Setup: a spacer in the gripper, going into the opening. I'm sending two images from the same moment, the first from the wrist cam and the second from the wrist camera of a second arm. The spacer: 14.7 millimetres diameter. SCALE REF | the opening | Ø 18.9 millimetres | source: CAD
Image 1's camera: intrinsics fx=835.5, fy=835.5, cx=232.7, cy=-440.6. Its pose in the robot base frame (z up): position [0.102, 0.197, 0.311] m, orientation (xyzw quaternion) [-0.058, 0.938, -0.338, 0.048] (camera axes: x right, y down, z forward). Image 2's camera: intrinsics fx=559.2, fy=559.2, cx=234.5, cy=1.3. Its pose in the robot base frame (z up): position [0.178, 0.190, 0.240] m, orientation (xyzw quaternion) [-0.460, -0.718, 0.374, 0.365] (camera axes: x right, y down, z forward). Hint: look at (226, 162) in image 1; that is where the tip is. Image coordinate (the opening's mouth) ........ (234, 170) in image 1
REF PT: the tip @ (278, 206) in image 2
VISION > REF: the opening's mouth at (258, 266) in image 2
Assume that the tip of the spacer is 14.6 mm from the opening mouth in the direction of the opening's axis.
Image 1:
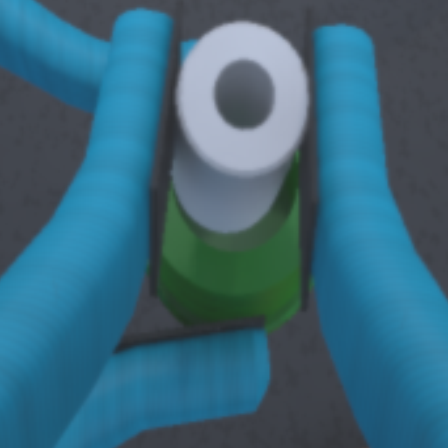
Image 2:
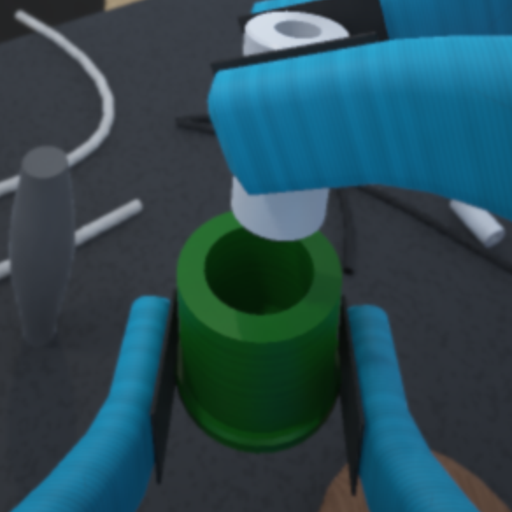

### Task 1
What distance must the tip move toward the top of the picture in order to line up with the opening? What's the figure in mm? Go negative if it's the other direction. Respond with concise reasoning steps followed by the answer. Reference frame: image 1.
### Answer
Tip at (226, 162), opening at (234, 170)
Gap along the axis ≈ 14.6 mm
Pushed straight in, it lands at (225, 195)
Its miss has a component of 25.2 px toward the bottom of the picture
Scale that way ≈ 8.27 px/mm
Offset = 25.2 / 8.27 = 3.0 mm
So: 3.0
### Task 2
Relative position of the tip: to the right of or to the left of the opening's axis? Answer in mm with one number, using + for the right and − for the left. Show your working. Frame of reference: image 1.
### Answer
Tip at (226, 162), opening at (234, 170)
Gap along the axis ≈ 14.6 mm
Pushed straight in, it lands at (225, 195)
Its miss has a component of 9.3 px to the left
Scale that way ≈ 6.84 px/mm
Offset = 9.3 / 6.84 = 1.4 mm
So: -1.4
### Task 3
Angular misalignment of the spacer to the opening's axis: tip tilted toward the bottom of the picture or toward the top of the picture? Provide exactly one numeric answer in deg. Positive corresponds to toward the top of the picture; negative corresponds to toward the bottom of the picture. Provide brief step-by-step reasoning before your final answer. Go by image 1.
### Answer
Tip at (226, 162)
30 mm back along its center line: (244, 94)
If it were straight, that would be at (229, 74)
The difference has a component of 19.2 px toward the bottom of the picture
At about 10.11 px/mm, that's 19.2 / 10.11 = 1.9 mm
Its tail end leans asin(1.9 / 30) = 4° that way, so its tip points toward the top of the picture
So: 4
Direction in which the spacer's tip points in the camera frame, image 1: [-0.07, 0.74, 0.67]
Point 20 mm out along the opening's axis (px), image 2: (260, 170)
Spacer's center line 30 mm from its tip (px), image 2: (297, 30)
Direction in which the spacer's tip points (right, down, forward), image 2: [-0.07, 0.94, 0.33]
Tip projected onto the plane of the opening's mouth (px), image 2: (275, 275)
